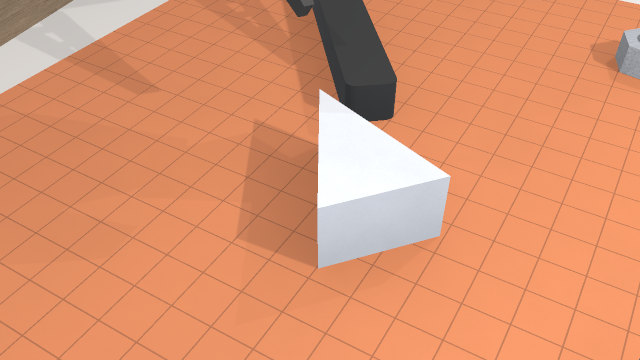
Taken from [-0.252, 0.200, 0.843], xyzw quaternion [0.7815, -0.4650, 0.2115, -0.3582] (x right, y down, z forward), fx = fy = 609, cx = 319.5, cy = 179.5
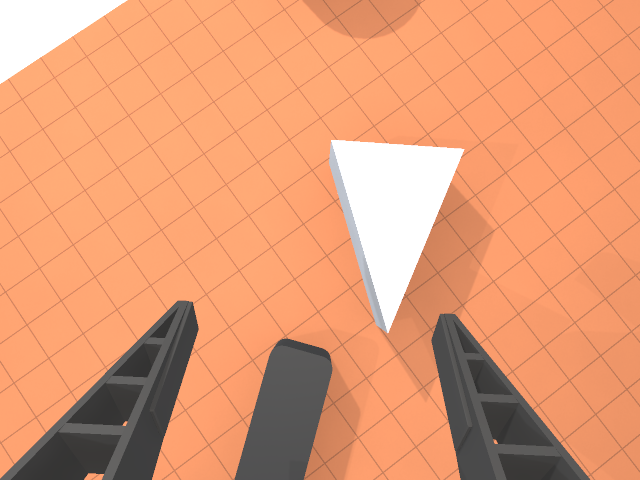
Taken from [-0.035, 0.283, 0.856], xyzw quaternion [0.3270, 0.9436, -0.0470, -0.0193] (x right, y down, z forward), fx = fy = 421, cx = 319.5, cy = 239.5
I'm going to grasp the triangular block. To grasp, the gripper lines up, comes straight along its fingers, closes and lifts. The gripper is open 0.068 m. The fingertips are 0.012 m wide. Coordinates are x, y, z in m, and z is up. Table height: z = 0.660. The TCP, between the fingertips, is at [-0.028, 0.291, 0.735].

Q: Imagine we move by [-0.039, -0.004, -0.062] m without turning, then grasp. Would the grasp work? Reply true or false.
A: true

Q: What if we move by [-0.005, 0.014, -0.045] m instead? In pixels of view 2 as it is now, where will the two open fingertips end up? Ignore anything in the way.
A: [260, 326] and [435, 335]

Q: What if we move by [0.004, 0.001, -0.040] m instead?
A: [218, 316] and [398, 325]

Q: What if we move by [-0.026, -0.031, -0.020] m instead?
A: [221, 191] and [419, 200]

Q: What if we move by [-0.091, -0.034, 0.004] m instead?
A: [371, 29] and [601, 41]
